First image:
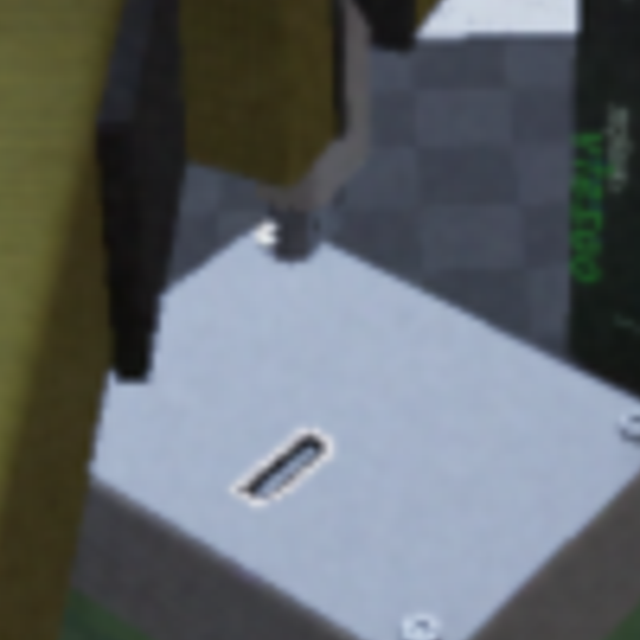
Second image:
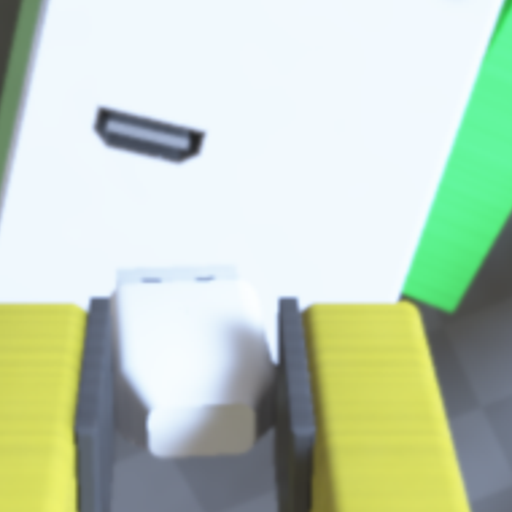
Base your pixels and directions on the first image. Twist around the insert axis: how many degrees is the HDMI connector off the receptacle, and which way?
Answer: 14°, counterclockwise
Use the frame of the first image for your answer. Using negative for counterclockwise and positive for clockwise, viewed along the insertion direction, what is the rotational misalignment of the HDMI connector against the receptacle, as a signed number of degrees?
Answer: -14°
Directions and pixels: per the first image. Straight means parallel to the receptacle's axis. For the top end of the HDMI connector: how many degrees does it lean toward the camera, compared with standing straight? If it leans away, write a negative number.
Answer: -5°
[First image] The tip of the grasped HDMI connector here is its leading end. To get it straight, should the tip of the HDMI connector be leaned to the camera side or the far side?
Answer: Lean it 5° to the far side.
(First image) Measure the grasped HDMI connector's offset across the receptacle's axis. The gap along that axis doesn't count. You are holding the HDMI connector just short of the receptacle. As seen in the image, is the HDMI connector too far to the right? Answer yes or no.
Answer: Yes
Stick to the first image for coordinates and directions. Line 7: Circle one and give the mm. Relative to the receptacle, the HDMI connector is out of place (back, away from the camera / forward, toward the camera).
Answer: Back, away from the camera, 2.0 mm
